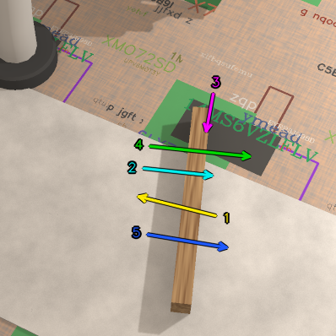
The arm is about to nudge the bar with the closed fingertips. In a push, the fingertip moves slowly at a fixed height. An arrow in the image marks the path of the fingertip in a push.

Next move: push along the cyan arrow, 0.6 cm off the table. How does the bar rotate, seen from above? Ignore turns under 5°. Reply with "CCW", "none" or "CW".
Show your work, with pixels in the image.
The push goes from (143, 168) to (211, 175).
In the image, it goes mostly right.
The center of mass is at (191, 204).
The push's line passes above the center of mass.
Pushing right, above the center of mass, turns it clockwise.
Answer: CW
